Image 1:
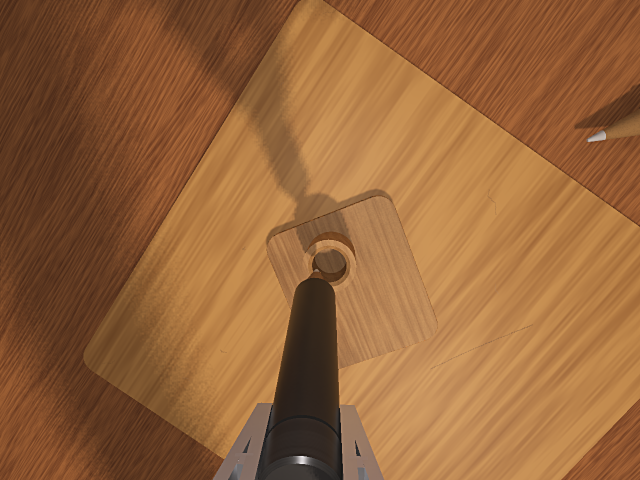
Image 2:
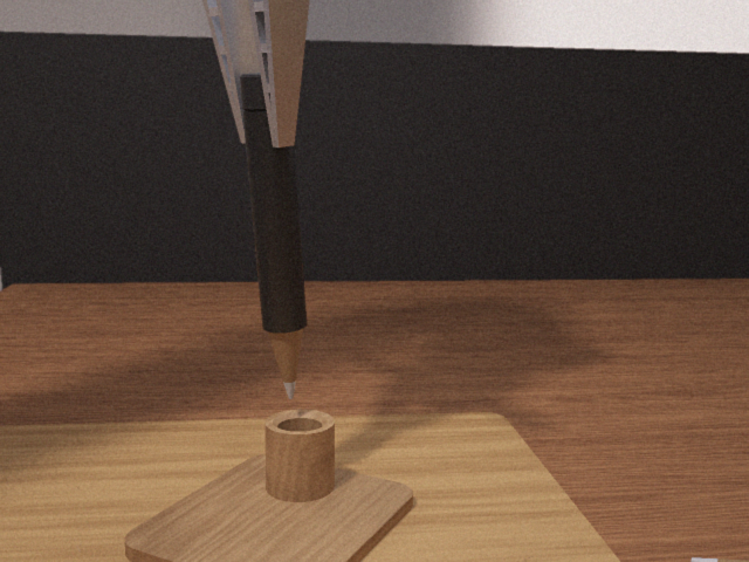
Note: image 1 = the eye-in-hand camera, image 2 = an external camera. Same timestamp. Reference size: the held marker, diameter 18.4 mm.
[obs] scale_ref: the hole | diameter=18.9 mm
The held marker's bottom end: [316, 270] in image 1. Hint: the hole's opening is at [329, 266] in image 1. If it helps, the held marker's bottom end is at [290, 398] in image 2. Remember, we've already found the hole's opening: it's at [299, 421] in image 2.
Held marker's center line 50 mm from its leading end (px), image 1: [313, 314]
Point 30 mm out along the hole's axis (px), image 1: [326, 281]
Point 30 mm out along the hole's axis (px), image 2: [299, 352]
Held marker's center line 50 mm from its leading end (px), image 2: [281, 286]
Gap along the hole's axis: 8.7 mm
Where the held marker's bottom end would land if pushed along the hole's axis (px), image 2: [291, 417]
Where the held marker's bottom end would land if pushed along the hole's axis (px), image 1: [317, 266]
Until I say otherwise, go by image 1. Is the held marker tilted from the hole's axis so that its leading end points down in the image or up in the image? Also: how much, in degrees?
Up, 6.8 degrees
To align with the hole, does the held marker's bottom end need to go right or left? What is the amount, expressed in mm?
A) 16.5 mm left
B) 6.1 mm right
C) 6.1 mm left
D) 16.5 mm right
B
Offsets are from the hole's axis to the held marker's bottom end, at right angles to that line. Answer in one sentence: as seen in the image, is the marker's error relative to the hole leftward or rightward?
Its error is leftward.
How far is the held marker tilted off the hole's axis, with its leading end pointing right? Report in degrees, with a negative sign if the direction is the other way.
-2.7
